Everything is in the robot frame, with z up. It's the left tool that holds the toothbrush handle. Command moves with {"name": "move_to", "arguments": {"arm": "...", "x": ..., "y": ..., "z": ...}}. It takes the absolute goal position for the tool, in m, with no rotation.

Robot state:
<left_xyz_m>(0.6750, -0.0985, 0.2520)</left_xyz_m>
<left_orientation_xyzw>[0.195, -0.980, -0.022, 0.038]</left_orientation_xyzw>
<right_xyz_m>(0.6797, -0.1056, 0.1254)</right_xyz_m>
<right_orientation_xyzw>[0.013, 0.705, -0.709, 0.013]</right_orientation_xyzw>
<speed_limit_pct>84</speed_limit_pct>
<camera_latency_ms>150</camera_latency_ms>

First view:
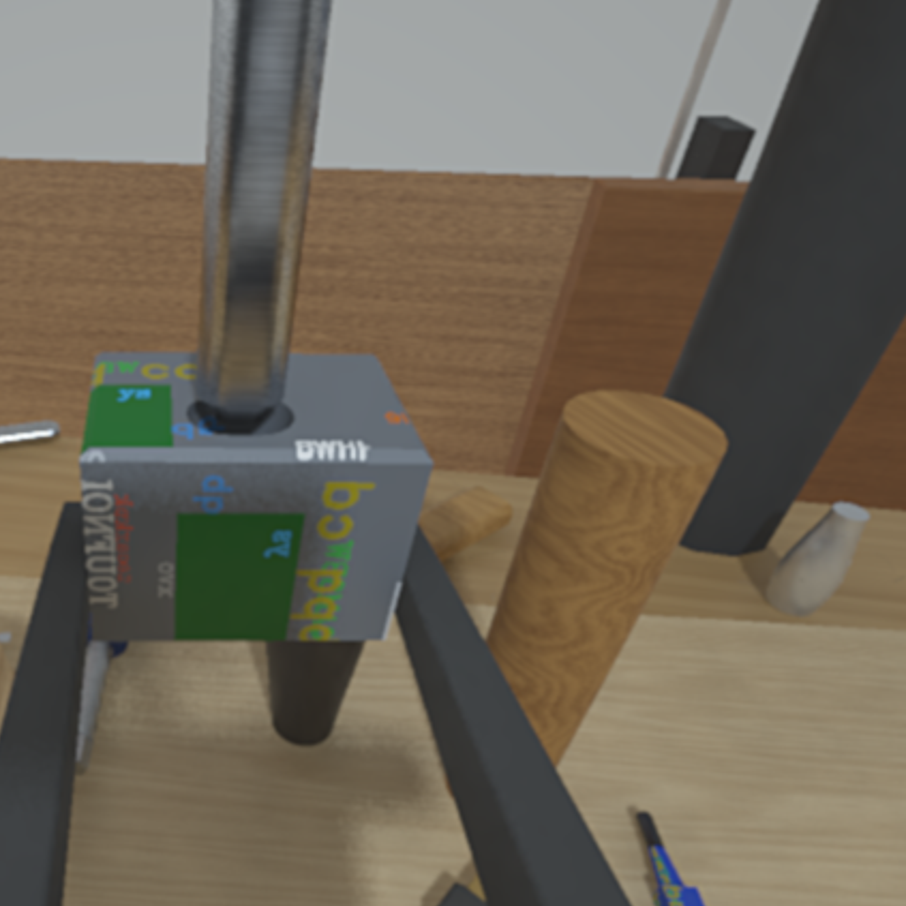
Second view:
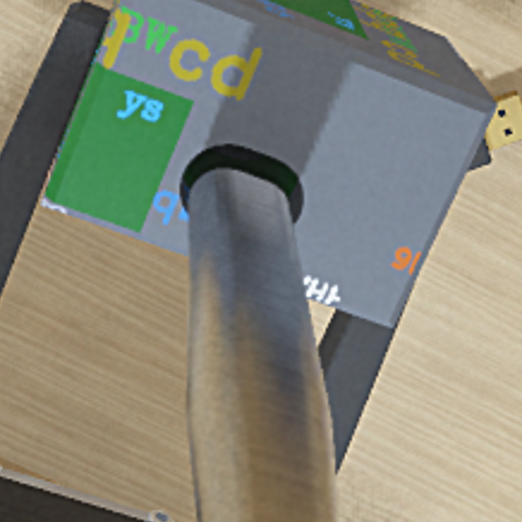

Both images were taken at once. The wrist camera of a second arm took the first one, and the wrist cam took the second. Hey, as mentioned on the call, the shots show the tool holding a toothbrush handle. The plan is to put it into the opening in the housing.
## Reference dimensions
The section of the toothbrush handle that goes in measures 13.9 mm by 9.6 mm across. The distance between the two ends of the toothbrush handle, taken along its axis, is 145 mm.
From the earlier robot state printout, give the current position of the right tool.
(0.6797, -0.1056, 0.1254)

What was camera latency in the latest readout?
150 ms
